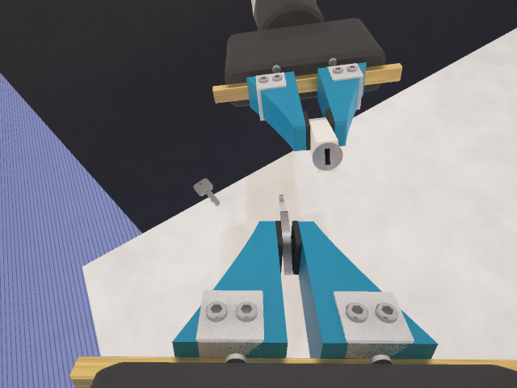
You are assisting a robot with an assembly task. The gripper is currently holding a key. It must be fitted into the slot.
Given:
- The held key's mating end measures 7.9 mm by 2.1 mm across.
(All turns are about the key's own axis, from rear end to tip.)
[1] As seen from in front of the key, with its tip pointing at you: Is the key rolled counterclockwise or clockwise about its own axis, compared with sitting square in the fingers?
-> Clockwise
